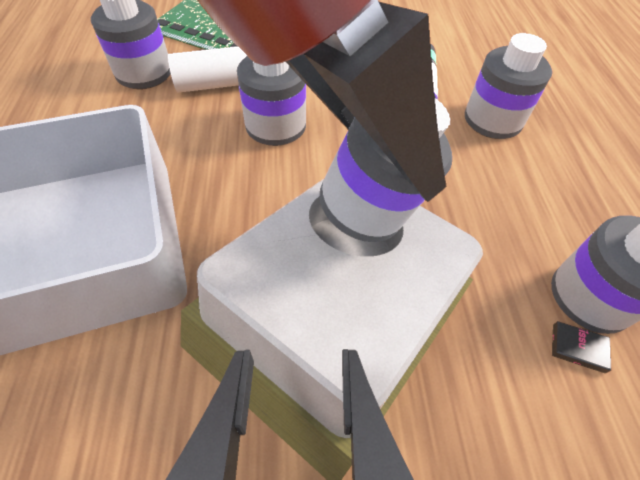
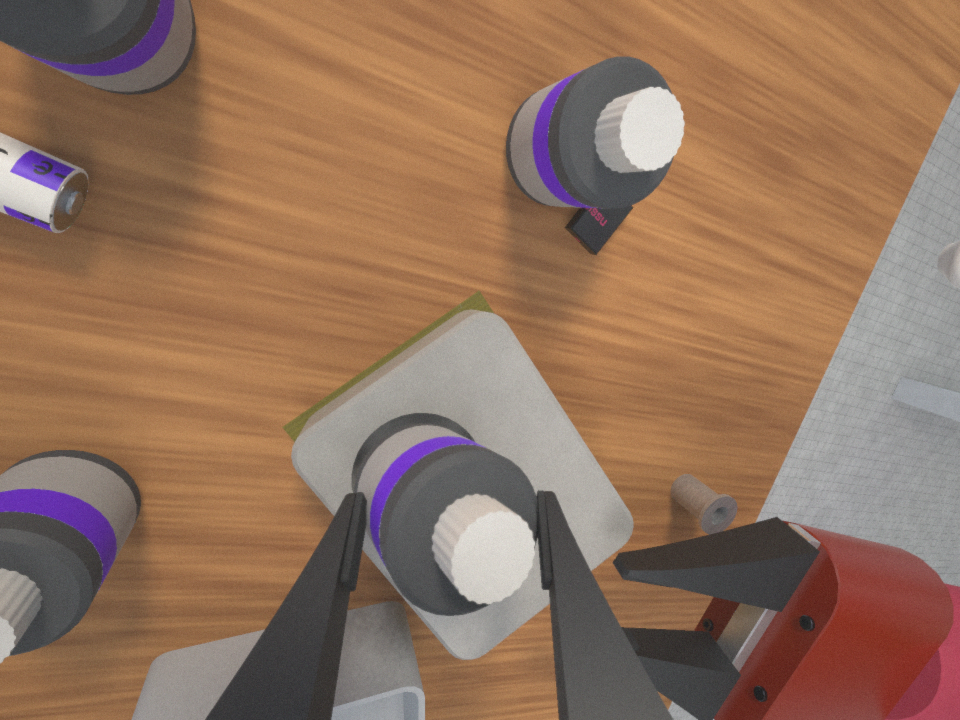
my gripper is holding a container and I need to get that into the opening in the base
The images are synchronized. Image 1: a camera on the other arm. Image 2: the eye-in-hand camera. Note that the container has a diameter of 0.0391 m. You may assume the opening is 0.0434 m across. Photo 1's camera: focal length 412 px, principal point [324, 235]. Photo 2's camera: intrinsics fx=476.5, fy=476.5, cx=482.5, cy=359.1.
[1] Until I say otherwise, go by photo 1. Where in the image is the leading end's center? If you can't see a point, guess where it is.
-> [360, 206]

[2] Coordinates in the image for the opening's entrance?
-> [356, 220]

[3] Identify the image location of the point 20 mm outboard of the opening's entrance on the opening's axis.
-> [367, 185]

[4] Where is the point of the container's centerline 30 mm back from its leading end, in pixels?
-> [390, 160]

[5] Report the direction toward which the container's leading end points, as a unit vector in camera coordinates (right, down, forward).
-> [-0.31, 0.52, 0.79]

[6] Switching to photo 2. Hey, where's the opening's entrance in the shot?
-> [419, 477]

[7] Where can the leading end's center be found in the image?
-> [416, 483]

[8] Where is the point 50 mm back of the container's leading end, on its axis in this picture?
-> [483, 546]

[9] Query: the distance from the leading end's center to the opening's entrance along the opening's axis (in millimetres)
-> 7 mm

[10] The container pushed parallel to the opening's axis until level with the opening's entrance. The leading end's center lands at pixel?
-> [414, 475]

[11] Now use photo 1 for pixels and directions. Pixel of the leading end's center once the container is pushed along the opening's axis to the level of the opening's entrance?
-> [356, 217]

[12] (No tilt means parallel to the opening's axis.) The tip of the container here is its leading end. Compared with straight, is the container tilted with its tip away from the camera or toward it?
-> It's tilted with its tip away from the camera.

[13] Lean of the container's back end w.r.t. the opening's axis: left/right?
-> Right

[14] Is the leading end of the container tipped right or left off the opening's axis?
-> Left

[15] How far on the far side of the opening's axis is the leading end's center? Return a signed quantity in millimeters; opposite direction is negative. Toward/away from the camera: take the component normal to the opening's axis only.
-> 2

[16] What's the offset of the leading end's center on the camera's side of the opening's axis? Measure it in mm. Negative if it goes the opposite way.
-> -2
